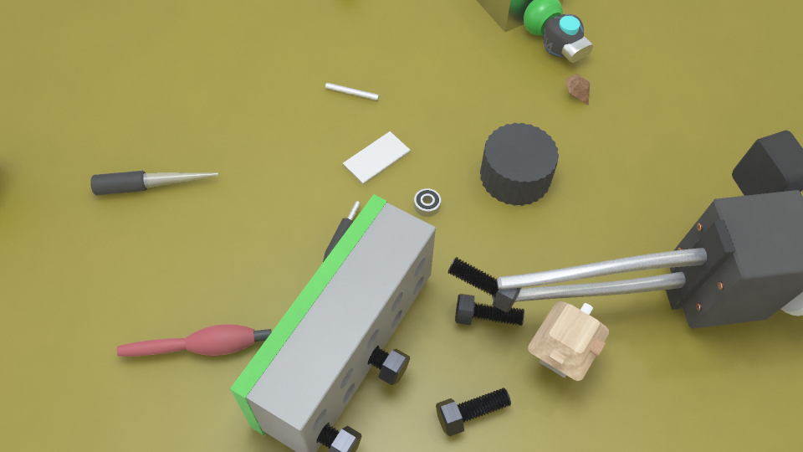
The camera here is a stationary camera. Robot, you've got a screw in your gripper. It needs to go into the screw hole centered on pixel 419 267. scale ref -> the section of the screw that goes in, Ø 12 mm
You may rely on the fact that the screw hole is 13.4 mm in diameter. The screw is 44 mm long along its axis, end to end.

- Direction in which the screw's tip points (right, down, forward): [-0.86, -0.46, 0.22]
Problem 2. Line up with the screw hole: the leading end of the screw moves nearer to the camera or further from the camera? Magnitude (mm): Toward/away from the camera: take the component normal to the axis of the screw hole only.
Can't tell exactly from this view: probably between 5.0 mm nearer and 8.0 mm further. I'd look again from closer, or from another side.
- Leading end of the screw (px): [452, 264]
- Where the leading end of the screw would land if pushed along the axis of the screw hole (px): [428, 252]
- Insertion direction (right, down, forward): [-0.86, -0.44, 0.25]
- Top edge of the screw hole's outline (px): [424, 257]
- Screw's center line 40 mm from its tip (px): [510, 296]
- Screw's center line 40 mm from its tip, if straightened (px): [510, 295]
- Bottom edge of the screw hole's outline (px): [414, 276]
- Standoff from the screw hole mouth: 16.9 mm
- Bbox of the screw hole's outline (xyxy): [414, 257, 425, 276]
